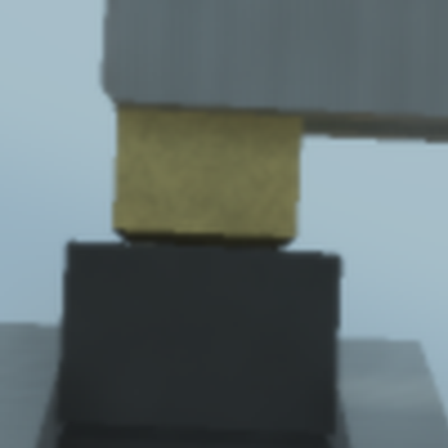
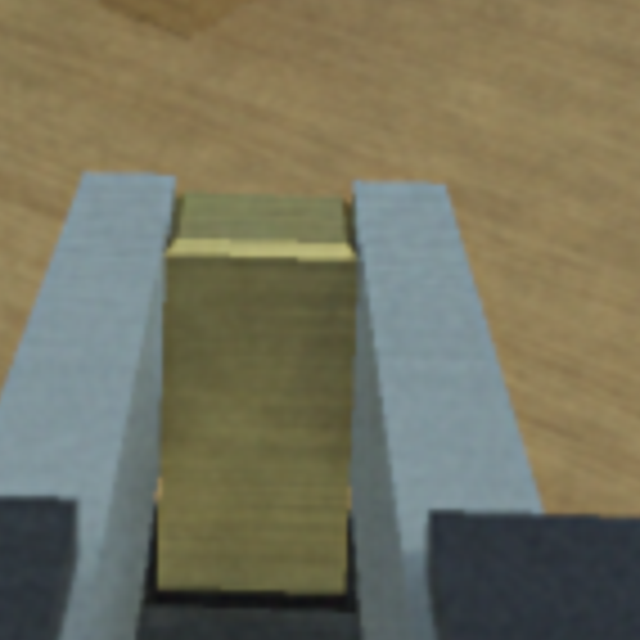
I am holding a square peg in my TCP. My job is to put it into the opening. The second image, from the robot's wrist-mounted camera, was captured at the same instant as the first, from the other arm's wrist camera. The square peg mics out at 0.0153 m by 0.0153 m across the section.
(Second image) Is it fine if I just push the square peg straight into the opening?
Yes. It's lined up and straight, so guide it straight in.

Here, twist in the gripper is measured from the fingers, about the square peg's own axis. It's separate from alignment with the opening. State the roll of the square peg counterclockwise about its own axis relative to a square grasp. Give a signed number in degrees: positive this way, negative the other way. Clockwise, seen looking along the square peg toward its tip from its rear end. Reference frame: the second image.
0

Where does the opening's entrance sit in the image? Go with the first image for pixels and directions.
(204, 247)

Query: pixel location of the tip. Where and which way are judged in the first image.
(204, 246)

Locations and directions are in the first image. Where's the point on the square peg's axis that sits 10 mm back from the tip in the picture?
(209, 130)

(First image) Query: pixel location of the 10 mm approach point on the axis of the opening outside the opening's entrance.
(209, 131)

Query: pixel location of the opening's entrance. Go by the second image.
(251, 560)

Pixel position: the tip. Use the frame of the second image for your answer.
(251, 558)

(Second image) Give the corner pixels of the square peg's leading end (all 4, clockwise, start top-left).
(177, 521), (328, 526), (332, 598), (169, 593)

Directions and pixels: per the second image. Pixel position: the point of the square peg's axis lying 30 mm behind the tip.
(262, 219)

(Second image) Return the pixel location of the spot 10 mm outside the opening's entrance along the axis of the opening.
(255, 449)

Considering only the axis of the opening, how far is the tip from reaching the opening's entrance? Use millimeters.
0.1 mm

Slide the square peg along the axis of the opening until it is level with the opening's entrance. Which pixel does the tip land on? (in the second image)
(251, 560)

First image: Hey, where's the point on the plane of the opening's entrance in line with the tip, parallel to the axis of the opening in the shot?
(204, 247)
